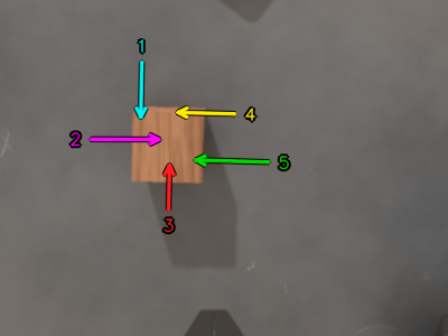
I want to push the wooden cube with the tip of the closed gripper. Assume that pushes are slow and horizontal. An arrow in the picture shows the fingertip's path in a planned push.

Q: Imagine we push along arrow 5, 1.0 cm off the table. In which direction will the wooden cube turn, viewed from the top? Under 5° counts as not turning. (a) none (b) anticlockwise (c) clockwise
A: c

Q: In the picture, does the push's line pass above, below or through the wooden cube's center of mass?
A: Below it

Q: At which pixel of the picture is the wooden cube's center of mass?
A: (170, 142)

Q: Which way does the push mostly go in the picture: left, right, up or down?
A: left

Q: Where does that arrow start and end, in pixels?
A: From (268, 162) to (196, 160)
